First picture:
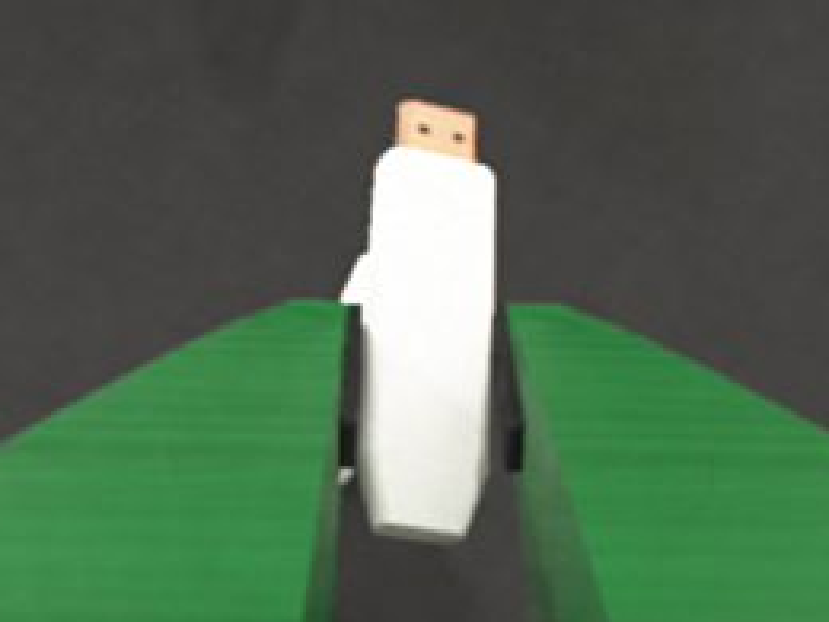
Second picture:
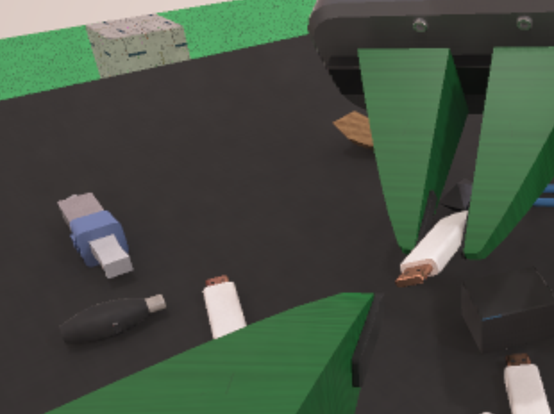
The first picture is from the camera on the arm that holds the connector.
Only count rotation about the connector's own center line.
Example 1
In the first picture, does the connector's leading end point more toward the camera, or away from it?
Away
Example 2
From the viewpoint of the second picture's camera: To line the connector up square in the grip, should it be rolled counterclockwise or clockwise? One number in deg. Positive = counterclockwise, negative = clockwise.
-17
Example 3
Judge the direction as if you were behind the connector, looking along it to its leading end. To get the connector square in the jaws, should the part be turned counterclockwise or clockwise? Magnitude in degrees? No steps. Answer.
Counterclockwise, 17°
